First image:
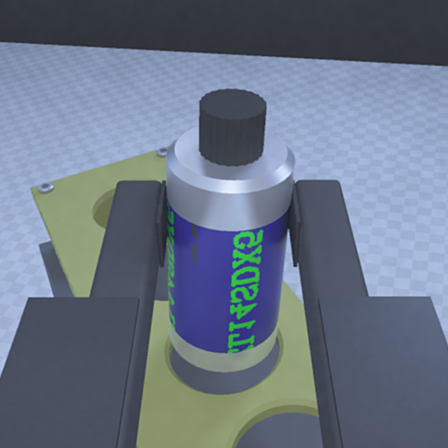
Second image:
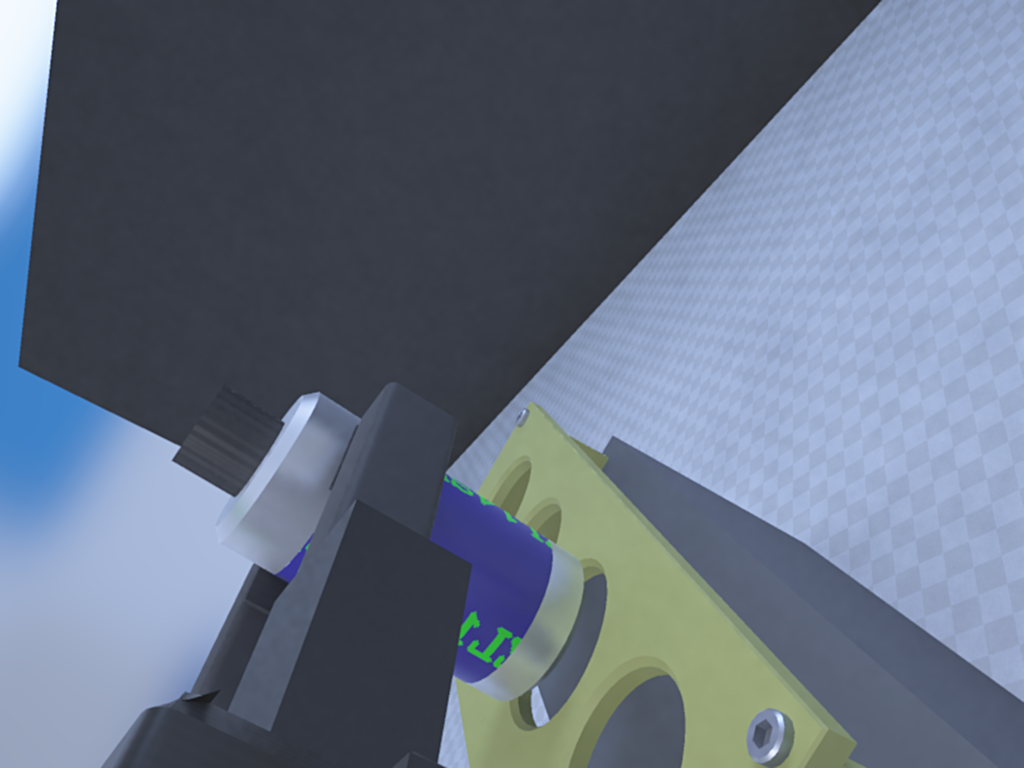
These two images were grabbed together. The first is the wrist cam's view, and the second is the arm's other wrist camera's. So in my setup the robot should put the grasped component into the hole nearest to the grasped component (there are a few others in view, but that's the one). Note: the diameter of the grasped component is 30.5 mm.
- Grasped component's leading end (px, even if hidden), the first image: [222, 334]
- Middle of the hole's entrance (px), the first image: [223, 345]
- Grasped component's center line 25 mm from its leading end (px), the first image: [225, 268]
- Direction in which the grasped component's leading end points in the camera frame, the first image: [-0.03, 0.83, 0.55]
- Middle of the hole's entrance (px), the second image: [556, 640]
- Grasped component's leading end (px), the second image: [541, 629]
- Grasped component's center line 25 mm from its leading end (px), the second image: [434, 565]
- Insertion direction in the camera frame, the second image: [0.85, 0.48, 0.21]
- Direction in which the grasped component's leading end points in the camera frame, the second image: [0.79, 0.55, 0.26]
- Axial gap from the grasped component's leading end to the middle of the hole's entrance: 3.5 mm
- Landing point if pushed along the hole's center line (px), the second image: [556, 636]
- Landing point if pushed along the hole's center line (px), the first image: [223, 342]

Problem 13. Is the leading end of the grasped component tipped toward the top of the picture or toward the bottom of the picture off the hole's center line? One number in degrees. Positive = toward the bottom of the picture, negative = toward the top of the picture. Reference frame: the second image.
4.4

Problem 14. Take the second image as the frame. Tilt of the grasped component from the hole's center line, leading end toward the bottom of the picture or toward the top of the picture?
Down

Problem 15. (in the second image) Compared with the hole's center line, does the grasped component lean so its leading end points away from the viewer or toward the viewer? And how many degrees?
3.9° away

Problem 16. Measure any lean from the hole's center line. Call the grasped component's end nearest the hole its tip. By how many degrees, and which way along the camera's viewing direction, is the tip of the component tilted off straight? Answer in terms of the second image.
3.9° away from the camera

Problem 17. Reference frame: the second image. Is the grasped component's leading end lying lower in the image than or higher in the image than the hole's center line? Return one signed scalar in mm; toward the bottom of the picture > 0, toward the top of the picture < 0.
-0.7

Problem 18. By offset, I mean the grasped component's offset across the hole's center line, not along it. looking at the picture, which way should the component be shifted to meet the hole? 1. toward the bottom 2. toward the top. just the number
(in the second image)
1

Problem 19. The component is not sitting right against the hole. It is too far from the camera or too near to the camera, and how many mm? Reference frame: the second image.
Too far from the camera, by 0.7 mm.

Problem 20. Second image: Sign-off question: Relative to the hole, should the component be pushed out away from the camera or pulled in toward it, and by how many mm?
In toward the camera, 0.7 mm
